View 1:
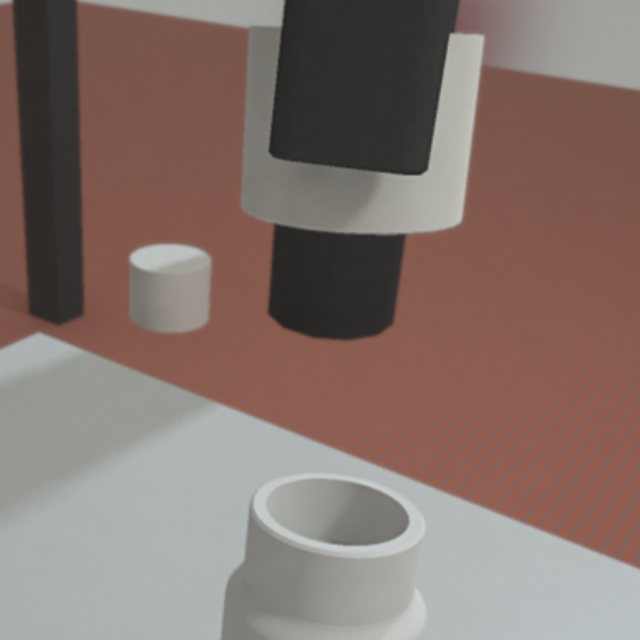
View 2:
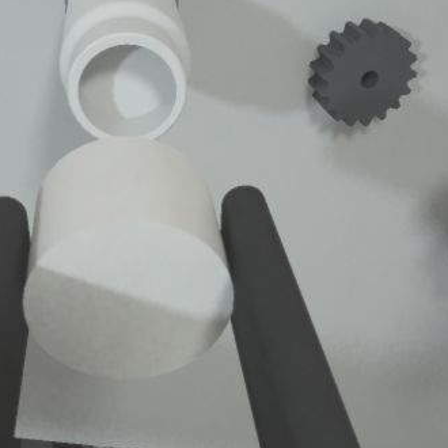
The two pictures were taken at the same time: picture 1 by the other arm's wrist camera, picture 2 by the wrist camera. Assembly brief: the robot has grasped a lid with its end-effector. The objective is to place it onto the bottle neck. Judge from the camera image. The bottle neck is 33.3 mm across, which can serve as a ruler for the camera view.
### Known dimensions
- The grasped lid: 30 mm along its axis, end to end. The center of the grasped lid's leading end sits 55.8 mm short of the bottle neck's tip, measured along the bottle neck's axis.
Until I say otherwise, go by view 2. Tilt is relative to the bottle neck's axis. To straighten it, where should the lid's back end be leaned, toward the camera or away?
It should be leaned toward the camera.
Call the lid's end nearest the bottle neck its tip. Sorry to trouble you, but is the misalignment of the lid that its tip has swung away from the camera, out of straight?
No
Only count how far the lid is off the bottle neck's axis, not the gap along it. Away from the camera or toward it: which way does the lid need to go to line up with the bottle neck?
toward
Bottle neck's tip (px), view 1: (337, 510)
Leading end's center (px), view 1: (350, 212)
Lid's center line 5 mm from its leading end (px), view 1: (352, 183)
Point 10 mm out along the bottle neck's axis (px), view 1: (343, 462)
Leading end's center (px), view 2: (124, 214)
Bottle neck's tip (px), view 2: (127, 92)
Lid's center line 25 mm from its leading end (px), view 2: (128, 290)
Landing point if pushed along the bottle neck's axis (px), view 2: (120, 108)
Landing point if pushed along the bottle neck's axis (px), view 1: (314, 500)
